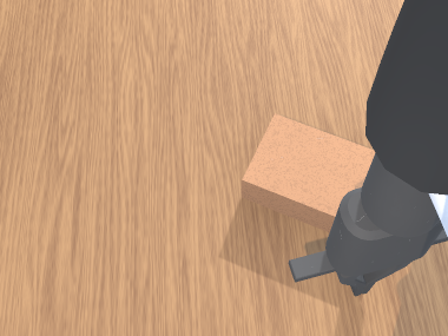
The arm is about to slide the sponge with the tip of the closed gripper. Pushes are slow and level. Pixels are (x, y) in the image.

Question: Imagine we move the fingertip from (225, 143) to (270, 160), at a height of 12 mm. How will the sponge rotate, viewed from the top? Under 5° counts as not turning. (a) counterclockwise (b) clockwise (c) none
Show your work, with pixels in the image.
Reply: In the image, it goes mostly right.
The center of mass is at (318, 178).
The push's line passes through the center of mass.
Pushing right, through the center of mass, slides it with almost no turn.
Answer: c
